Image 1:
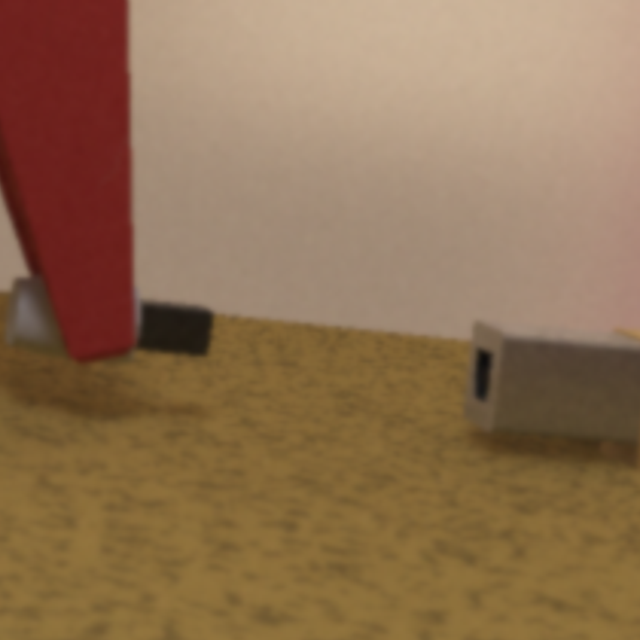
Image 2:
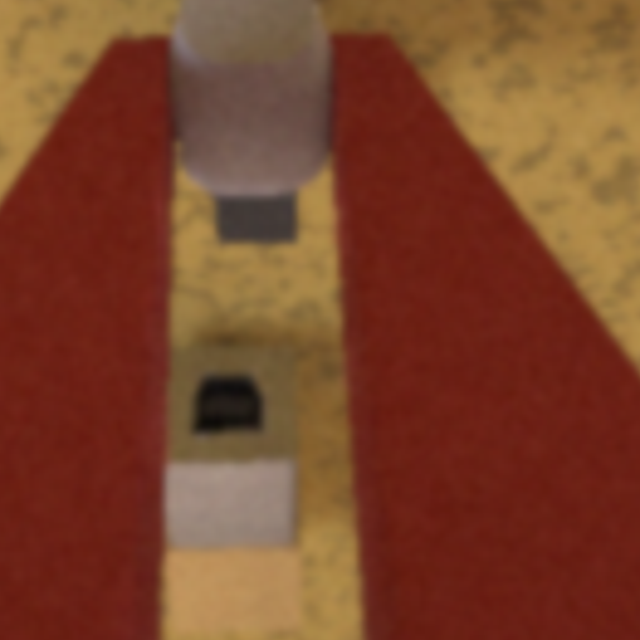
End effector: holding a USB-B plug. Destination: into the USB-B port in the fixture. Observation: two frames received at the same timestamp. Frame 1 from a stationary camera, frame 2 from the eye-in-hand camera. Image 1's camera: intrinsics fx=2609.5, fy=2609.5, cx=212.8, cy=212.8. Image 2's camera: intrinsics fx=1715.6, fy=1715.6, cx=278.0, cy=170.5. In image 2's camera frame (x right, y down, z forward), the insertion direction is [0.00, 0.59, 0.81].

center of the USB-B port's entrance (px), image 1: (482,375)
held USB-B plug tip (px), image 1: (207,332)
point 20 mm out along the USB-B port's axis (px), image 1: (359,364)
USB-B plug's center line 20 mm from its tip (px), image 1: (81,318)
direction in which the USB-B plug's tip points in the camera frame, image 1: [0.97, 0.11, 0.20]
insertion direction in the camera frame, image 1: [0.98, 0.09, 0.19]
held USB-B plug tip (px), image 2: (257,215)
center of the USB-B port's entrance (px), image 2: (228,403)
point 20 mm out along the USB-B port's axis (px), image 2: (223,318)
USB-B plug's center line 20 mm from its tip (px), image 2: (251,92)
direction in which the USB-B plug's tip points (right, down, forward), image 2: [0.02, 0.57, 0.82]
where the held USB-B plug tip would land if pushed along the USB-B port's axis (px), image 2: (260,421)
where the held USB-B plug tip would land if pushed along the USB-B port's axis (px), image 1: (477,356)
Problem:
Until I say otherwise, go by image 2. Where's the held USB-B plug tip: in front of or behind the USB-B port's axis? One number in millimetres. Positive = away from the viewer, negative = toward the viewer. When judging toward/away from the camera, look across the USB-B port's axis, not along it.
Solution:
-2.6
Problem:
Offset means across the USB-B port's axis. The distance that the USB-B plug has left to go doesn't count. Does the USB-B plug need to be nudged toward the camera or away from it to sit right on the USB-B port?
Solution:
Away from it
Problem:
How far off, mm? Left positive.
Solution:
-3.9 mm
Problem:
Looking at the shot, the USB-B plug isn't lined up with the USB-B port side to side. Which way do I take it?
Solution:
Left
